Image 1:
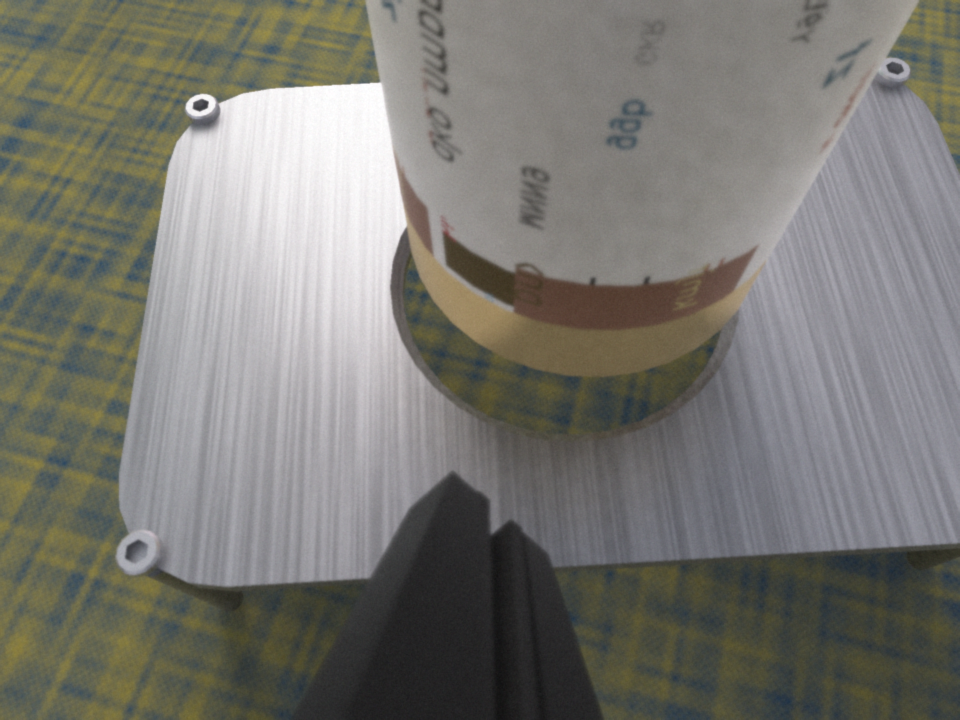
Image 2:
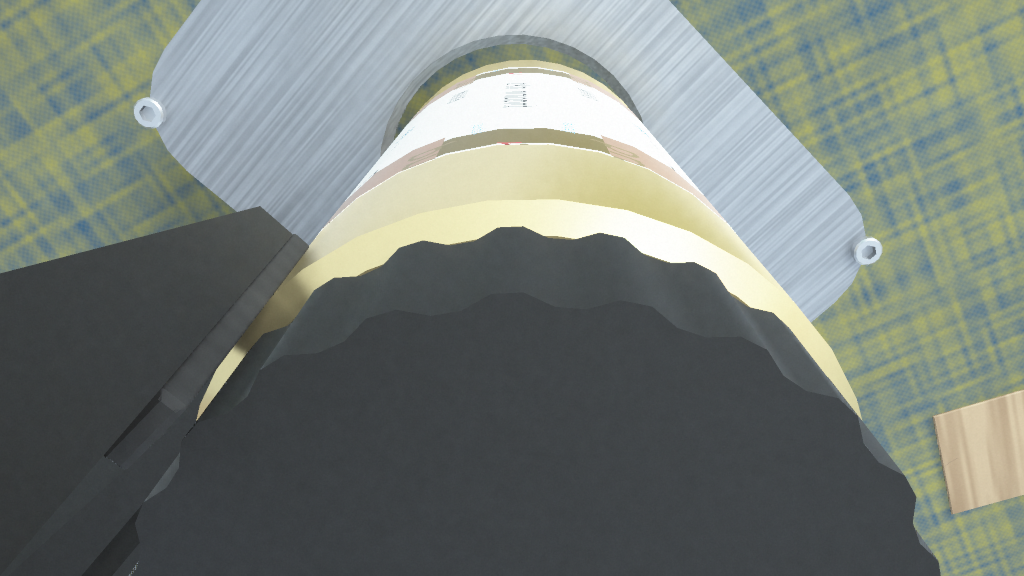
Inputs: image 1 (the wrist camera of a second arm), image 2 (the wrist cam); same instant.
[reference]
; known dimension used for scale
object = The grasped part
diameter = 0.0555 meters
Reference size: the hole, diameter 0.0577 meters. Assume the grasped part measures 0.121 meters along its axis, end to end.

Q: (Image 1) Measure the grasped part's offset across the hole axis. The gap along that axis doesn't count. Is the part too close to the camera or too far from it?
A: Too far

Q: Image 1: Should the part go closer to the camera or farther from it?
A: Closer

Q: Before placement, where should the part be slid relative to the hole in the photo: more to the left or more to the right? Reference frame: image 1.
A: It should be slid more to the left.

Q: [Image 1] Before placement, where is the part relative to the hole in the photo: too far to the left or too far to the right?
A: It's too far to the right.
